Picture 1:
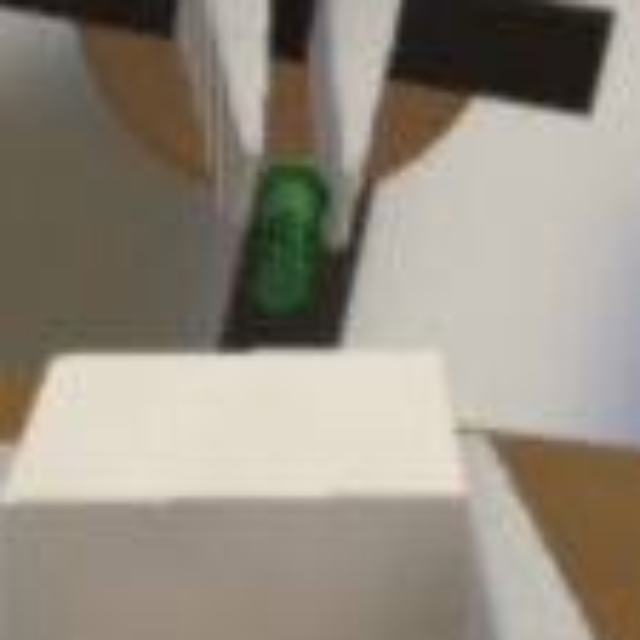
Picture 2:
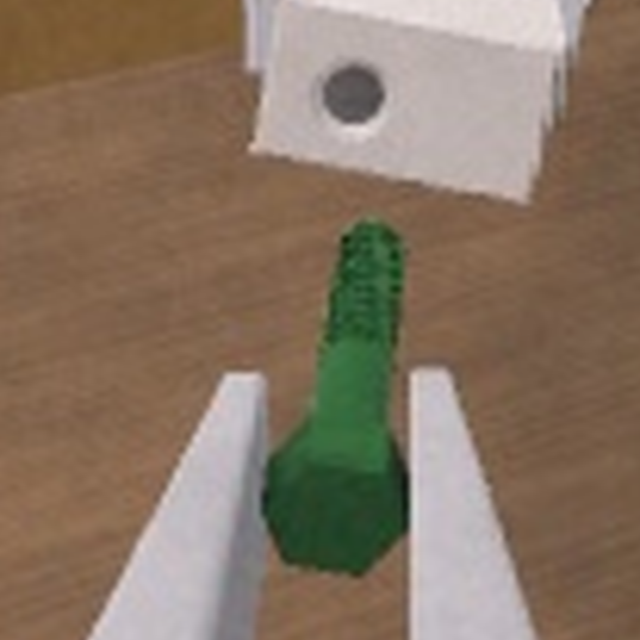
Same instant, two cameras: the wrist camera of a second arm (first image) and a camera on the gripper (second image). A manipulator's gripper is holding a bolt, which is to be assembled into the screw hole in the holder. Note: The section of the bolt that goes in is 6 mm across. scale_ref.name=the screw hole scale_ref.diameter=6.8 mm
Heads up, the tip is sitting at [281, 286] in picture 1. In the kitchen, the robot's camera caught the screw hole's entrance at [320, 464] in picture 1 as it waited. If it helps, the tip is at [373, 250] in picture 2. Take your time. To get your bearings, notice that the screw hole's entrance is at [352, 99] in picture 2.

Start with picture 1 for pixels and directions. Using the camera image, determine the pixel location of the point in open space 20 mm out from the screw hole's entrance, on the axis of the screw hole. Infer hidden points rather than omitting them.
[318, 374]
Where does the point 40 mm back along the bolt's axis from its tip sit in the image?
[290, 196]
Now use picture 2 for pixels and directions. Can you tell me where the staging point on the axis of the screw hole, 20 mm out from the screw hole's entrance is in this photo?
[342, 162]
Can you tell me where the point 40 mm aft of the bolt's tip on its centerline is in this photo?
[336, 498]
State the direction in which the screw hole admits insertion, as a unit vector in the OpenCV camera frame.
[-0.03, -0.32, 0.95]
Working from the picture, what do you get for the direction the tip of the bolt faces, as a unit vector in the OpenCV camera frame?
[-0.01, -0.36, 0.93]
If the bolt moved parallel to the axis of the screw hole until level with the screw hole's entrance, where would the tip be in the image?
[388, 98]
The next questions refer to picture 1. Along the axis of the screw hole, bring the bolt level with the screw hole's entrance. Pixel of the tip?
[275, 455]
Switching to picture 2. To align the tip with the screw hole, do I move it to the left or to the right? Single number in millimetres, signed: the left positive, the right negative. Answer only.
3.9
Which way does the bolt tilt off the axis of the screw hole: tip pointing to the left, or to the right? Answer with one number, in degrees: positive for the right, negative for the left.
1
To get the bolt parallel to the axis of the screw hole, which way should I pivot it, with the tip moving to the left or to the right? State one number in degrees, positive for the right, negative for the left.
-1
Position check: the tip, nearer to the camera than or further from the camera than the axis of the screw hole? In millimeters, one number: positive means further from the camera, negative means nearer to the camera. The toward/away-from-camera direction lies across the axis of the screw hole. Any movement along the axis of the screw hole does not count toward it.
-0.7
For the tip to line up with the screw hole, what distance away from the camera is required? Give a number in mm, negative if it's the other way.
0.7
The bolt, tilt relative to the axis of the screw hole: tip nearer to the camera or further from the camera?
nearer
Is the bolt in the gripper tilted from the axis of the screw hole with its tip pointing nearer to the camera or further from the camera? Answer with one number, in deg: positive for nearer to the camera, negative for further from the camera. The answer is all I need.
2
